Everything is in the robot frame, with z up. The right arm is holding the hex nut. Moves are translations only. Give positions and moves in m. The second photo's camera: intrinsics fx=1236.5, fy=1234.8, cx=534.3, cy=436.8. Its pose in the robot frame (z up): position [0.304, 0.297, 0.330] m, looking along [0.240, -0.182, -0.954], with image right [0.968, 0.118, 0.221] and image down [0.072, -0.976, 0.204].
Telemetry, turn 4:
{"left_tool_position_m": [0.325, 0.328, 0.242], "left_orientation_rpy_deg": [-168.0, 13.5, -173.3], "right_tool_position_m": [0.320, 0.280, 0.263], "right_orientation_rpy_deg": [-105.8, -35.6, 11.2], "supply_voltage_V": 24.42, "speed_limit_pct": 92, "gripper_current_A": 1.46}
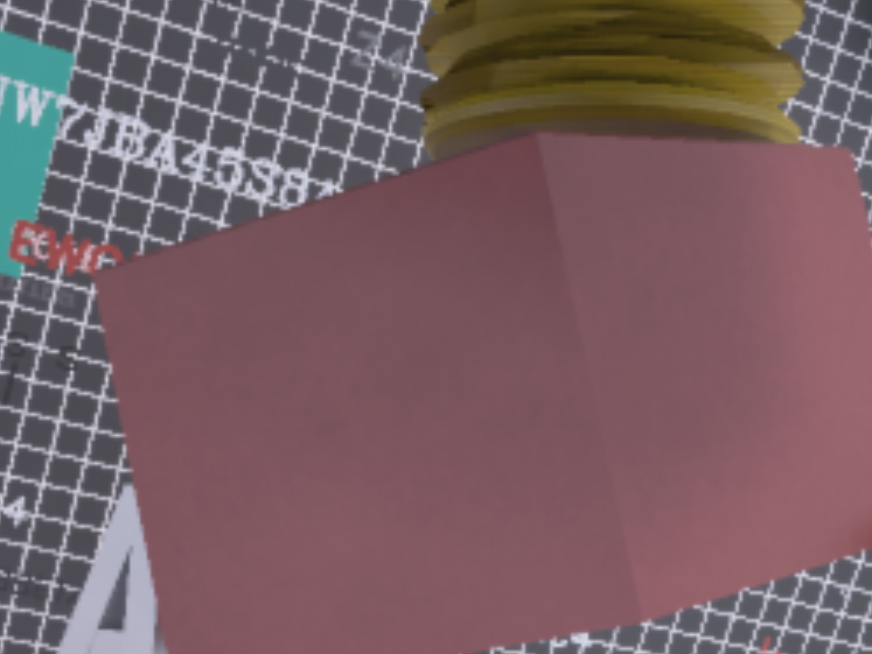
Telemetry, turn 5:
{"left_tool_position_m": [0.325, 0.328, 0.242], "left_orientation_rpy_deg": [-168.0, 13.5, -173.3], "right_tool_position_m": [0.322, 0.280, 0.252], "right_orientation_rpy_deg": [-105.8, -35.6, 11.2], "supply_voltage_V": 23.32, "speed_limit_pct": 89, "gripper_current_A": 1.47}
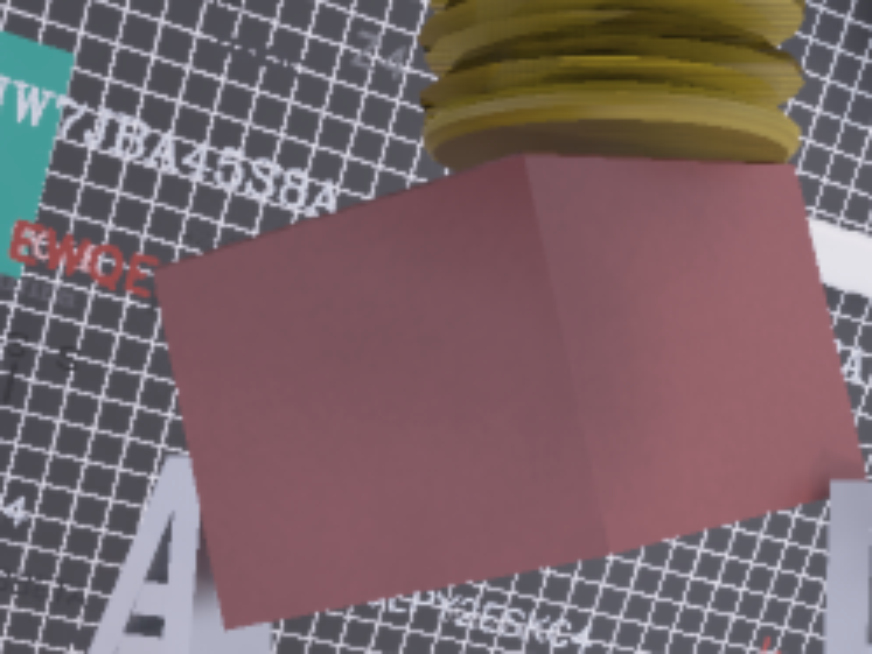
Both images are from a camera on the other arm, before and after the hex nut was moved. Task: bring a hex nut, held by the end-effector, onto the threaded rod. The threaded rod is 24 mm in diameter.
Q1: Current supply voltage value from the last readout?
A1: 23.32 V
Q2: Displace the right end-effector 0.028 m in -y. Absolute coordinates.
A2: [0.322, 0.252, 0.252]
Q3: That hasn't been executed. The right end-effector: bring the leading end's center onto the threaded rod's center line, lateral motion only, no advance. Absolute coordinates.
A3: [0.329, 0.282, 0.260]
